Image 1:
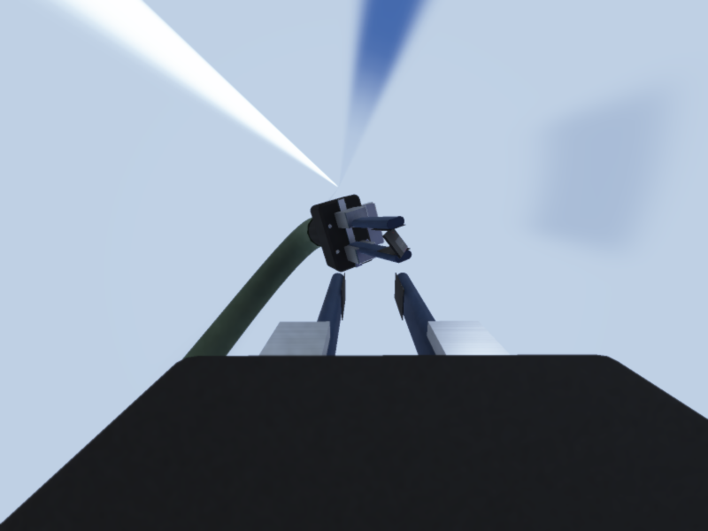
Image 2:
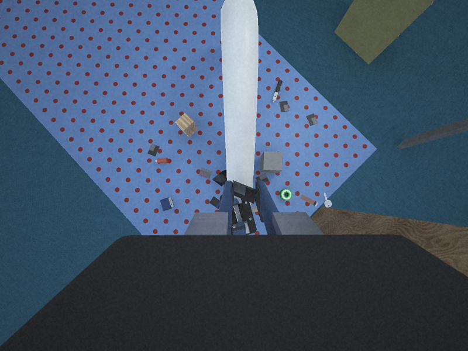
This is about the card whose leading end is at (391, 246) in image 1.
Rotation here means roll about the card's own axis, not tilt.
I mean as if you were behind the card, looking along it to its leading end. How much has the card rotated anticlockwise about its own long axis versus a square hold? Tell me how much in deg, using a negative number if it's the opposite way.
-25
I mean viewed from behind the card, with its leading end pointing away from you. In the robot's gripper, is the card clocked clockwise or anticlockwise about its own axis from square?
clockwise
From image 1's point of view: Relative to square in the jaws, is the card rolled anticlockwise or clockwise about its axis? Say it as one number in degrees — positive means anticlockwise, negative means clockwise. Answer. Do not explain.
25
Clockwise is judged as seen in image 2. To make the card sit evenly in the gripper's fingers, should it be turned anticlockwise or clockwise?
anticlockwise
